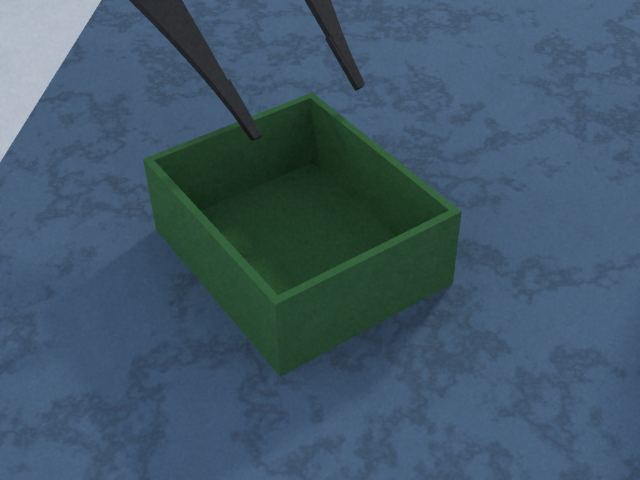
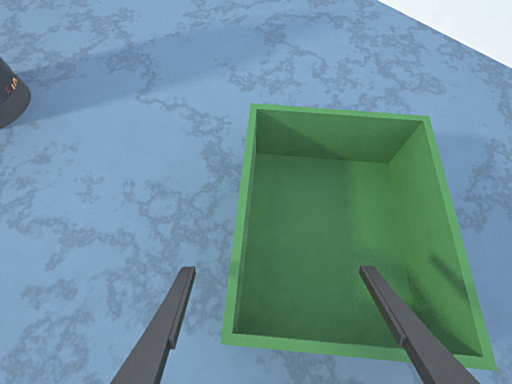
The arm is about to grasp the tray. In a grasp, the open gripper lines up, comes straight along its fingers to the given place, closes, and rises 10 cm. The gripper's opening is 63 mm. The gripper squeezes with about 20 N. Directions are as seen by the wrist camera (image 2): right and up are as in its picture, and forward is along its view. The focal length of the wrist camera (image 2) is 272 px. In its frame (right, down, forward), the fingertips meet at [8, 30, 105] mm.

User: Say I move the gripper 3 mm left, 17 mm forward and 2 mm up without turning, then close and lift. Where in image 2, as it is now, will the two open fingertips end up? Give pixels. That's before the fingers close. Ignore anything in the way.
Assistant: [196, 254] and [336, 254]

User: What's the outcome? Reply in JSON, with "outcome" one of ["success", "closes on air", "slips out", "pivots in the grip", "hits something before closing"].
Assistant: {"outcome": "success"}
